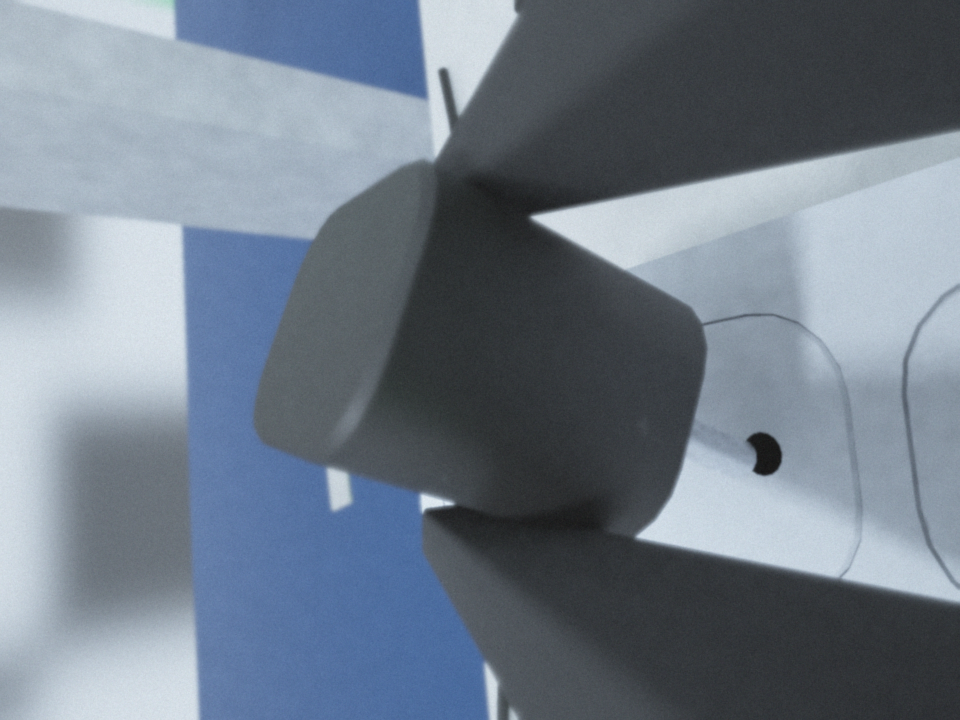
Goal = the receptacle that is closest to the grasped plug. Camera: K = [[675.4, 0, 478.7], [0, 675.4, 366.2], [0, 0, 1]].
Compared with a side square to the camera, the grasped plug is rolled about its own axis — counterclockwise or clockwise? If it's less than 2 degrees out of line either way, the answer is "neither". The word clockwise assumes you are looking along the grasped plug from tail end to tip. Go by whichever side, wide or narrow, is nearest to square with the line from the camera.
counterclockwise
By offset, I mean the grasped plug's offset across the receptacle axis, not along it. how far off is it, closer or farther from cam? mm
farther, 0.7 mm
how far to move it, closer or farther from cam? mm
closer, 0.7 mm
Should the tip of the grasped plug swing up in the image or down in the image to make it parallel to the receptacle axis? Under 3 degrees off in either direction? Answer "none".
up
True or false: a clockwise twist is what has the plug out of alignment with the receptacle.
True
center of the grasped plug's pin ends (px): [677, 452]
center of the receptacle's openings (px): [694, 455]
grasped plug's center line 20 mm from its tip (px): [553, 402]
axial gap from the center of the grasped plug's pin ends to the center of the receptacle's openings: 2.1 mm
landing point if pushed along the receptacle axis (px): [689, 450]
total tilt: 19 degrees
